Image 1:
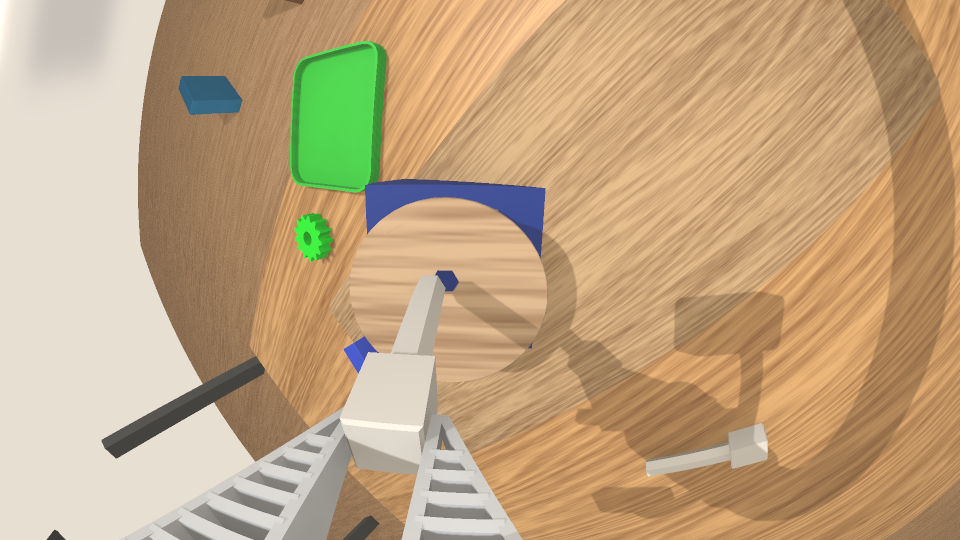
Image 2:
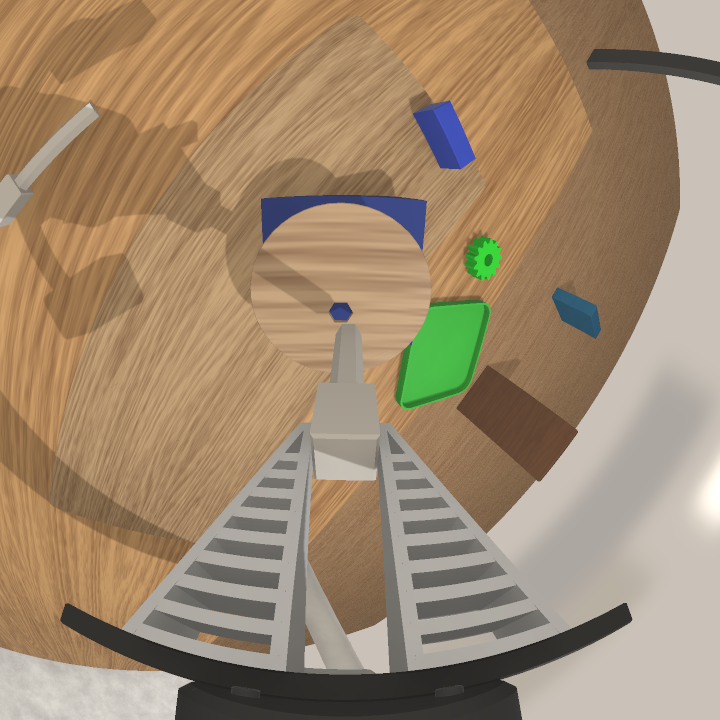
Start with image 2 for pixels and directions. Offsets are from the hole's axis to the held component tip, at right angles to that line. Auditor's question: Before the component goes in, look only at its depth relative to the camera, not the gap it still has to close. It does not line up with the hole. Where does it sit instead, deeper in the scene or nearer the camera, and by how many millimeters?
Deeper in the scene, 4.6 mm
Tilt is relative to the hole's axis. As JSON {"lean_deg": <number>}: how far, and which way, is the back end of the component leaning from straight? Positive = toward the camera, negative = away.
{"lean_deg": 3}
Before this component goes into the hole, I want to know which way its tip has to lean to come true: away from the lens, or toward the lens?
Toward the lens
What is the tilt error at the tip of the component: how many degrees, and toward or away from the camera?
3° away from the camera
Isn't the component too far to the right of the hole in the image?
Yes
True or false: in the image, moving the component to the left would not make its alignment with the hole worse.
True
